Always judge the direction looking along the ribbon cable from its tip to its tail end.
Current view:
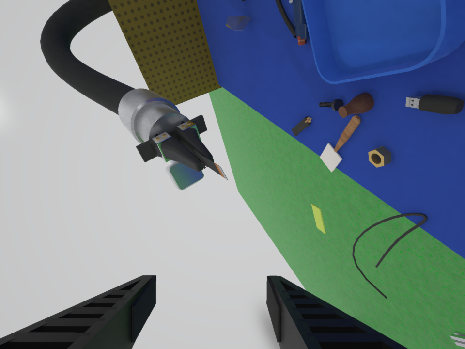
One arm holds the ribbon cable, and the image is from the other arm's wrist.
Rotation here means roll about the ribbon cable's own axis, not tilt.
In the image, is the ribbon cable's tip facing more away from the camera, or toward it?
Toward
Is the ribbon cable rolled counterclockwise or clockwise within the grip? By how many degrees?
8° counterclockwise
